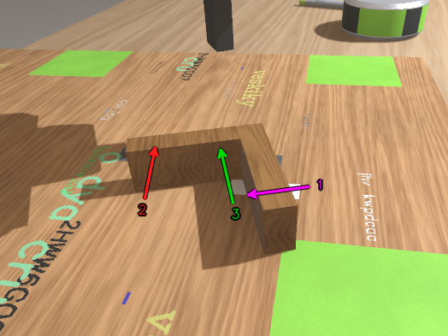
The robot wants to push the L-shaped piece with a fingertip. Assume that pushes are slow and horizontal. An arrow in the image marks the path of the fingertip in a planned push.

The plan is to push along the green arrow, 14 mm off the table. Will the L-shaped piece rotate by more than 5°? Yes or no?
No
